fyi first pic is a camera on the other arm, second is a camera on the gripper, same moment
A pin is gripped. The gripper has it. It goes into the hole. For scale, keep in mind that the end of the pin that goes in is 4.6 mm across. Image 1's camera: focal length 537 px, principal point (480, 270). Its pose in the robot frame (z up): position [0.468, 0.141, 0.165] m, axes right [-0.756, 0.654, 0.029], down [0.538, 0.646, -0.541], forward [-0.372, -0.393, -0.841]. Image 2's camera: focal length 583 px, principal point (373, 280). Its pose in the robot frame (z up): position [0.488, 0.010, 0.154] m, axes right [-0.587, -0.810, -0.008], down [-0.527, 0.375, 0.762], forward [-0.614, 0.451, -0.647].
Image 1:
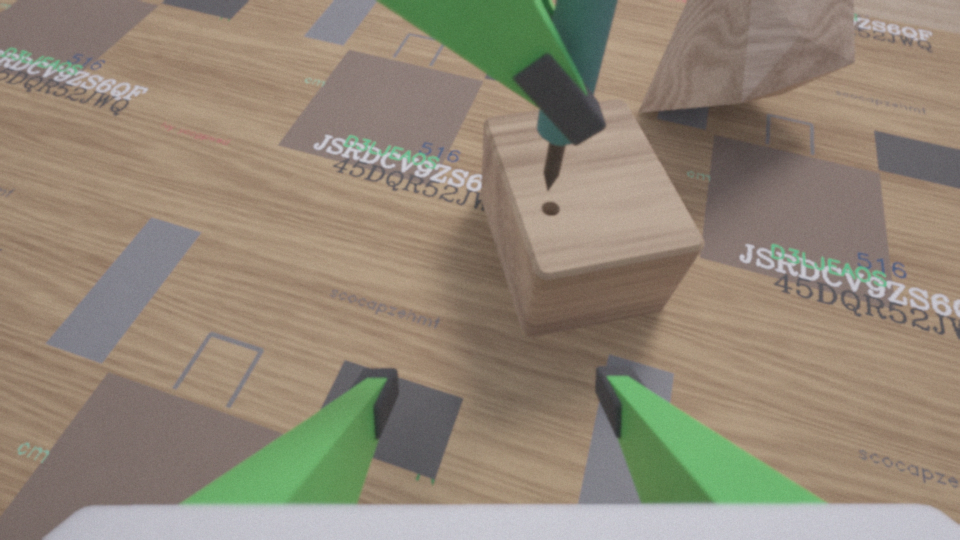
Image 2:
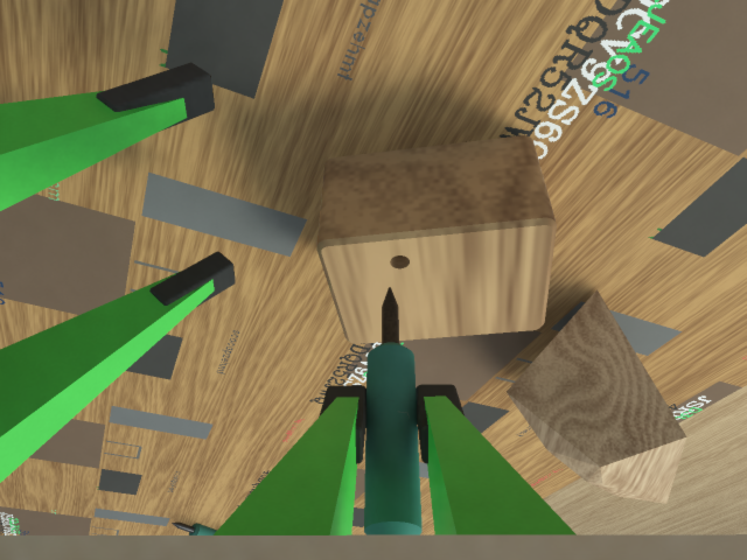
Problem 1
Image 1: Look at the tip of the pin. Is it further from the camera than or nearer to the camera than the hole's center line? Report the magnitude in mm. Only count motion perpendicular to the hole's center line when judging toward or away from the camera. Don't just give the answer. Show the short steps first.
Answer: Image 1: tip at (548, 190), hole at (550, 208)
Image 2: tip at (389, 287), hole at (399, 262)
Let g be the gap along the axis, d the offset away from image 1's camera, and s the offset to the right in image 1
s ≈ -1.9 mm
In image 1 it looks 4.9 mm out along the axis: 0.65 g + 0.76 d + 0.01 s = 4.9
In image 2 it looks -3.0 mm across the axis (right is positive): 0.93 d - 0.36 s = -3.0
Solving: g = 12.2 mm, d = -4.0 mm
Answer: nearer, 4.0 mm

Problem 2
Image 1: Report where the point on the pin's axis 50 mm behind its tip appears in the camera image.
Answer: (581, 25)

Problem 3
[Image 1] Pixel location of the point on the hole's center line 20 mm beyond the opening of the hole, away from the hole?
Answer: (560, 162)

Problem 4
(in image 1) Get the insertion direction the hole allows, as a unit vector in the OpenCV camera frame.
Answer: [-0.03, 0.54, 0.84]

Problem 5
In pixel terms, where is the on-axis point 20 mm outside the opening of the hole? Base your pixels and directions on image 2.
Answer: (401, 316)

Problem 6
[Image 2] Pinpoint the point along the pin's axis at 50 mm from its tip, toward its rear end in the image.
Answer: (392, 462)

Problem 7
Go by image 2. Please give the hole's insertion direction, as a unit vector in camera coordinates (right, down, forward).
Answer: [0.01, -0.76, 0.65]

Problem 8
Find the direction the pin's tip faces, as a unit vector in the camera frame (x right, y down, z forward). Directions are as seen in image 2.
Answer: [0.01, -0.76, 0.65]

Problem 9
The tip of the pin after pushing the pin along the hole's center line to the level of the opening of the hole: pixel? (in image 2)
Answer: (389, 255)

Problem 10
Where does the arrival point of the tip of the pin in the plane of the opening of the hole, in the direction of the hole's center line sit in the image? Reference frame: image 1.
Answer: (542, 217)
